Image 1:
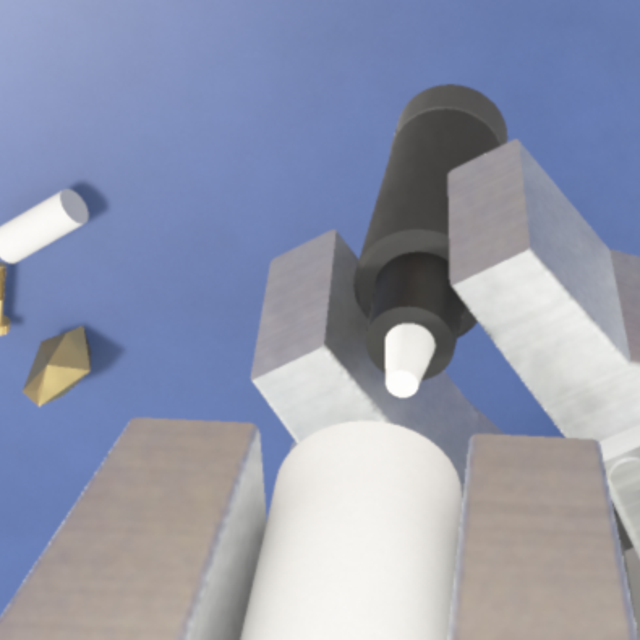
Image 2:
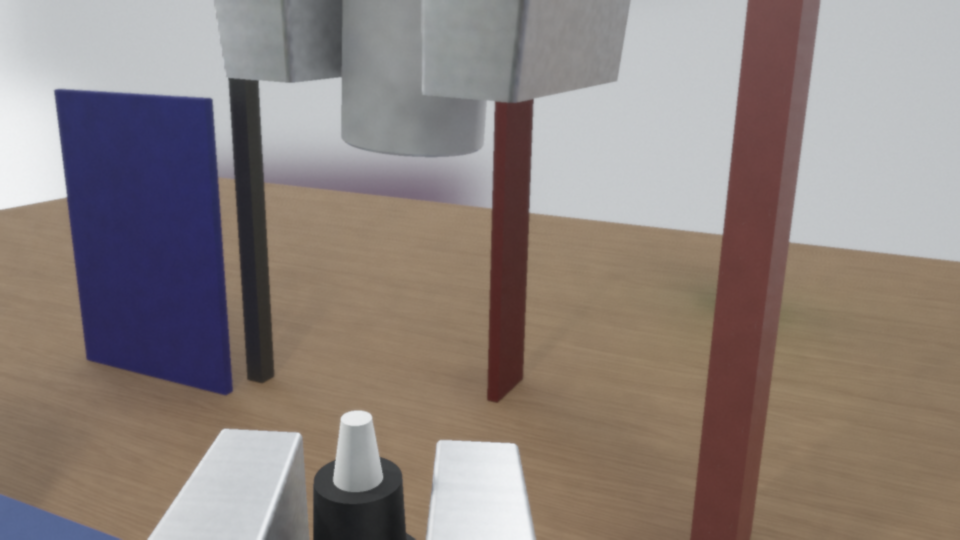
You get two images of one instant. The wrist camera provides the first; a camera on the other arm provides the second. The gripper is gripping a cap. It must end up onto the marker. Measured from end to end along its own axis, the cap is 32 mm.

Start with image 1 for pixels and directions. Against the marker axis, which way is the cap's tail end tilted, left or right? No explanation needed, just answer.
right
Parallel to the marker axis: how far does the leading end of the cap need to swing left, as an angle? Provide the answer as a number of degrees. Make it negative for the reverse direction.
-3
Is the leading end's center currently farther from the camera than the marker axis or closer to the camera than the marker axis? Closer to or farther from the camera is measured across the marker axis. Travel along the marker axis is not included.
closer
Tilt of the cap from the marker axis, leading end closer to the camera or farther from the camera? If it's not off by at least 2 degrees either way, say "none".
none
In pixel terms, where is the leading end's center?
[369, 493]
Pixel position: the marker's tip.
[402, 384]
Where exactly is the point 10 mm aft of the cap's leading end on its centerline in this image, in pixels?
[357, 589]
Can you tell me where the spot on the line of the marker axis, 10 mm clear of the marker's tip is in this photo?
[388, 449]
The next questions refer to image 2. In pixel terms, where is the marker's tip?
[356, 418]
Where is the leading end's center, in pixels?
[412, 142]
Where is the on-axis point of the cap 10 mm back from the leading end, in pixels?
[417, 36]
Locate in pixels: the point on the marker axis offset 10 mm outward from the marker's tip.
[353, 324]
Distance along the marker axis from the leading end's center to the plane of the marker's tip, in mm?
26.5 mm
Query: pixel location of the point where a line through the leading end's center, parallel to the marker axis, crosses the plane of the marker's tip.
[414, 387]
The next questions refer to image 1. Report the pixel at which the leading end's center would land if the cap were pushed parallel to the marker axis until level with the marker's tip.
[408, 307]
